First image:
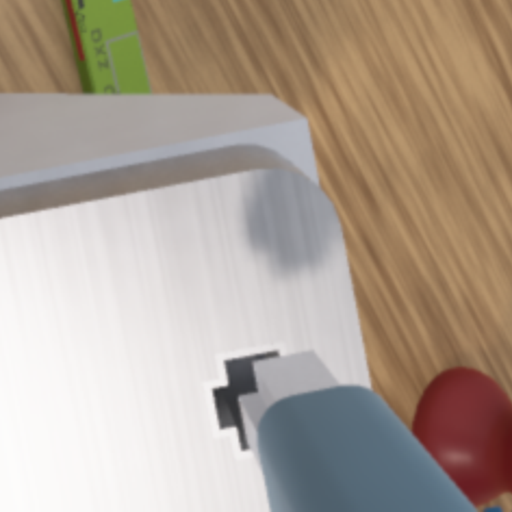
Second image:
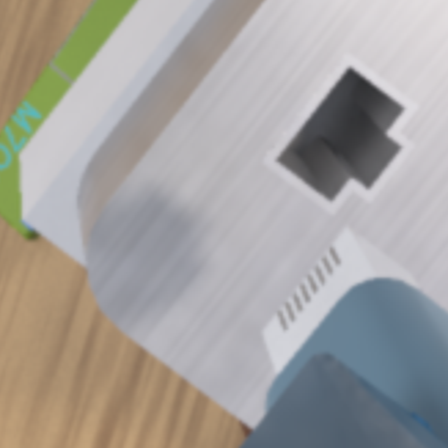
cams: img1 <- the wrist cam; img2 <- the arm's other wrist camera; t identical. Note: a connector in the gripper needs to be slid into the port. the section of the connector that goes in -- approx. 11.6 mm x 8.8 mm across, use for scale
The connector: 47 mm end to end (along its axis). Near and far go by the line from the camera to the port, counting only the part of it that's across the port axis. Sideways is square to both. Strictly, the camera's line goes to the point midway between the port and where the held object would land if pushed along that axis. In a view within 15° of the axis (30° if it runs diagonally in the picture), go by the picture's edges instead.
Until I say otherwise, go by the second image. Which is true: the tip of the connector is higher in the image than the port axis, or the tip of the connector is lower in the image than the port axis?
Lower

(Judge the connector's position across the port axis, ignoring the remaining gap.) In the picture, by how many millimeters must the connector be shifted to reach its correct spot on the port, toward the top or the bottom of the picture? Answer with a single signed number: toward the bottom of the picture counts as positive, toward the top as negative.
-7.1 mm

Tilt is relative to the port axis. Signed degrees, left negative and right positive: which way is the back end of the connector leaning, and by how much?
-2.0°

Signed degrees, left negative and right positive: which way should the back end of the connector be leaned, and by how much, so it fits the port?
+2.0°

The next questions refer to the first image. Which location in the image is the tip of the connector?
(292, 408)

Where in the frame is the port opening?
(259, 400)

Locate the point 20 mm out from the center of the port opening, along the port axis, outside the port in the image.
(293, 473)

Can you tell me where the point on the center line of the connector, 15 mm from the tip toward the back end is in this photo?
(330, 469)

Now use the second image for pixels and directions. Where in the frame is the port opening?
(340, 134)

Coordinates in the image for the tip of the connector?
(335, 301)

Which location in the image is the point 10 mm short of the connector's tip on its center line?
(361, 355)

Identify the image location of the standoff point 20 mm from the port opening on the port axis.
(395, 201)

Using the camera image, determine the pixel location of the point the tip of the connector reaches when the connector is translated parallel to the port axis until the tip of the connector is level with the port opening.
(278, 202)

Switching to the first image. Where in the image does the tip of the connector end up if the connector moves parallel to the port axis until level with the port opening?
(250, 329)

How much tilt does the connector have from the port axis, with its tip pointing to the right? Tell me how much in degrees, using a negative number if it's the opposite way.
-1.7
